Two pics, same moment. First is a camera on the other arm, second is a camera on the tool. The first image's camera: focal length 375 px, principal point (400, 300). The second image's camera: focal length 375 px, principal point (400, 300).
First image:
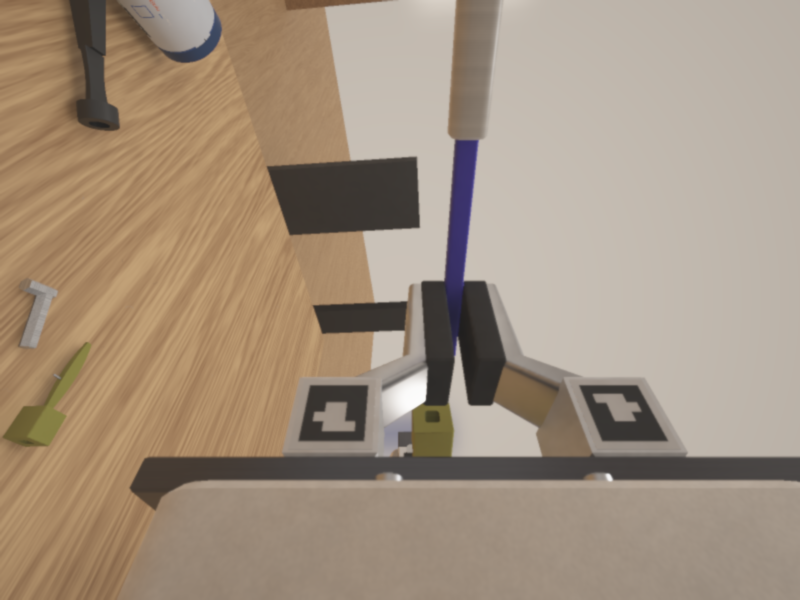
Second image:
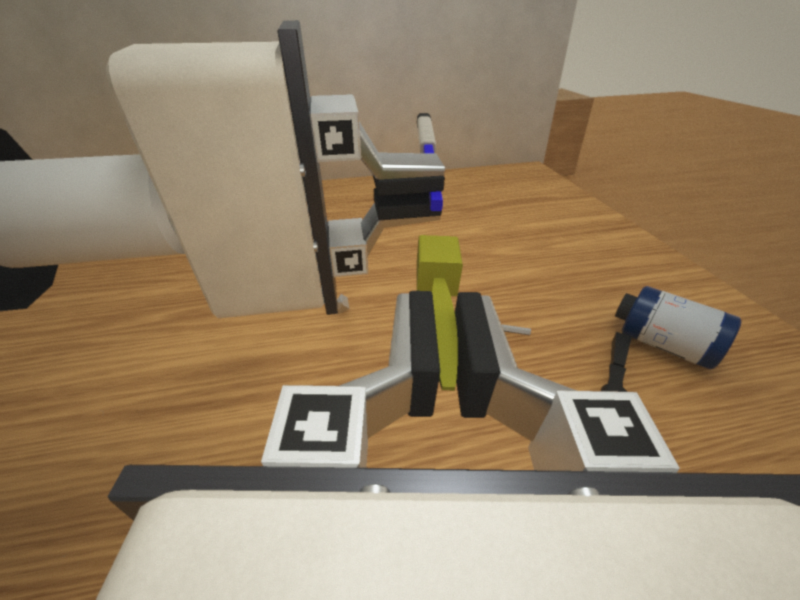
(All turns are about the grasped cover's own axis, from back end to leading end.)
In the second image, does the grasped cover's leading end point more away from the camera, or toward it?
away
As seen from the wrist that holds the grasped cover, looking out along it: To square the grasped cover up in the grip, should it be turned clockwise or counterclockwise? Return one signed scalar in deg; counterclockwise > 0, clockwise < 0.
0.0
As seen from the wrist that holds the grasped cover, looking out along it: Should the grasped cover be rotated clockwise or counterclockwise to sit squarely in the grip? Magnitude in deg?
0.0 deg
